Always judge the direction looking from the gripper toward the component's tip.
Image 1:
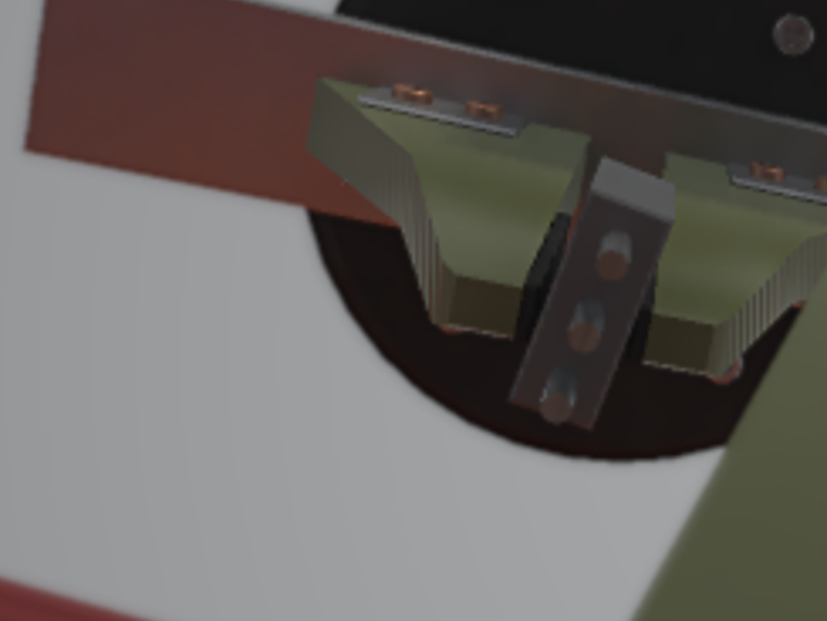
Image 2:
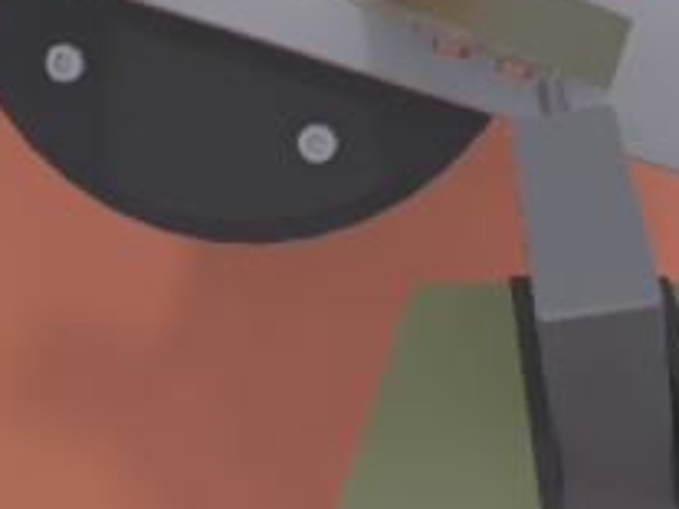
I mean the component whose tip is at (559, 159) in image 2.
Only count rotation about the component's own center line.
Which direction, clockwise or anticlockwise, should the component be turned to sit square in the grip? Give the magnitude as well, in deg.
10° clockwise
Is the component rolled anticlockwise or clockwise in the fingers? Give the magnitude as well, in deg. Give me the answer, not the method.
10° anticlockwise
